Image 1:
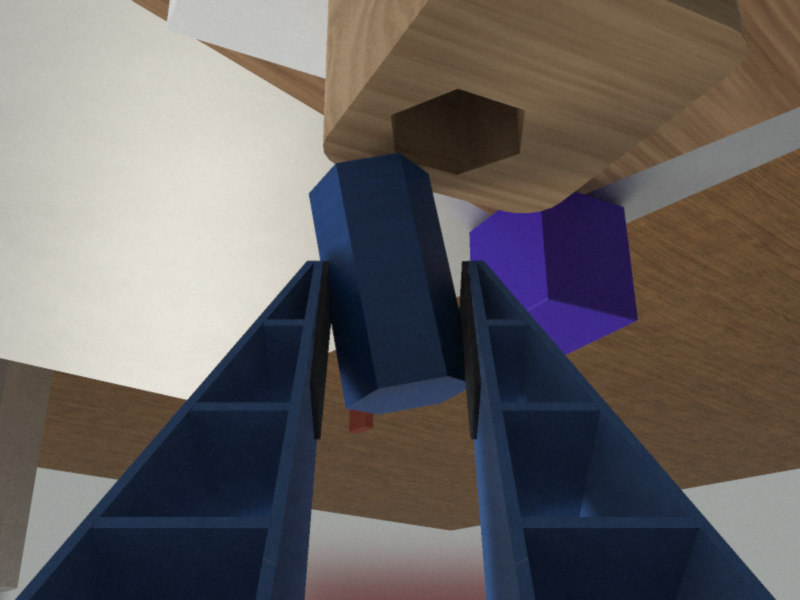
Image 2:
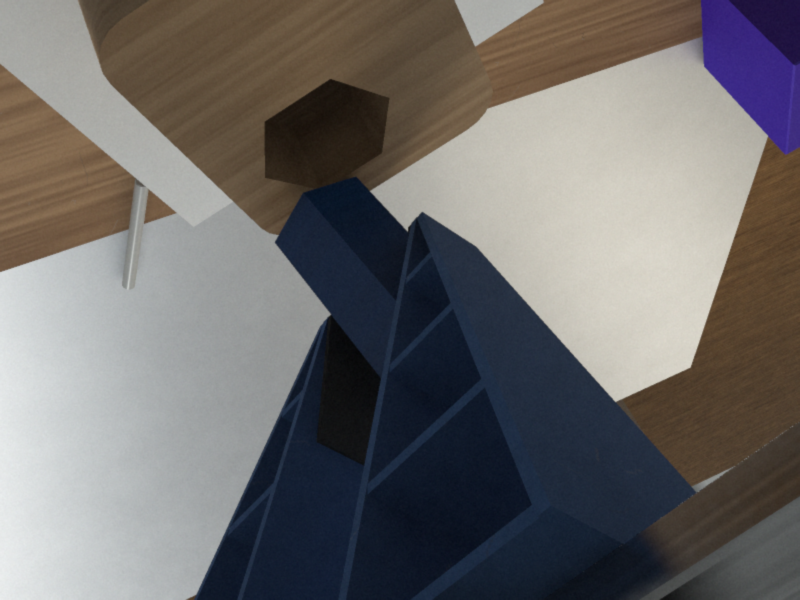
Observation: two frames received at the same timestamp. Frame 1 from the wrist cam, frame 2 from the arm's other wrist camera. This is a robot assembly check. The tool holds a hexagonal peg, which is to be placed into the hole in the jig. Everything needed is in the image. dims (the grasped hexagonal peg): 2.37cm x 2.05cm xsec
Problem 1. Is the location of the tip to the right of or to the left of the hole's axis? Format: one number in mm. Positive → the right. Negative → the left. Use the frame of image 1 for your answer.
-16.9
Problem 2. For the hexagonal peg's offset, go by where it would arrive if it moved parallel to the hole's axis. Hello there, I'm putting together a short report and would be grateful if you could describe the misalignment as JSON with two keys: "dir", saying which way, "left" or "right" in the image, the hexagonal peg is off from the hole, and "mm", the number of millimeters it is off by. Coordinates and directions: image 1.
{"dir": "left", "mm": 16.9}
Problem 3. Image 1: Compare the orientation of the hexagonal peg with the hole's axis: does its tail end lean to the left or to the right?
Right
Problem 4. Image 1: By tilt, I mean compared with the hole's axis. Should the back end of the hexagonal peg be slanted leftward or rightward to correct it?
It should be slanted leftward.
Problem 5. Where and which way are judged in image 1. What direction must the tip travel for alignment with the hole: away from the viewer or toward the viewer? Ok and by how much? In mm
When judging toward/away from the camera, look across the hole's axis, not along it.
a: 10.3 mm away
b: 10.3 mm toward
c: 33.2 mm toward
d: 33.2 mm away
b
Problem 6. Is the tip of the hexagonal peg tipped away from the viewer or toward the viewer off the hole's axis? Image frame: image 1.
Toward
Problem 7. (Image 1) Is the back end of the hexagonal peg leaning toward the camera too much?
No
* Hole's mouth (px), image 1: (457, 135)
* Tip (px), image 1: (368, 183)
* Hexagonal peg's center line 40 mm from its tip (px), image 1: (408, 380)
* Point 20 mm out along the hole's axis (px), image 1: (460, 230)
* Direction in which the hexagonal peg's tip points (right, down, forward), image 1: [-0.19, -0.93, 0.32]
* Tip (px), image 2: (327, 224)
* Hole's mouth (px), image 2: (326, 138)
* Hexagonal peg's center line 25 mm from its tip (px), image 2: (394, 304)
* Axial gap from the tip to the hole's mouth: 3.8 mm
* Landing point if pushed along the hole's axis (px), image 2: (320, 211)
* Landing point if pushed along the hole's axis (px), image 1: (369, 166)
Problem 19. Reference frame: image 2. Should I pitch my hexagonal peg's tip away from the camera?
No.
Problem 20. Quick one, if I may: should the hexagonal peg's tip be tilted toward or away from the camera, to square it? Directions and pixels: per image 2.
Toward
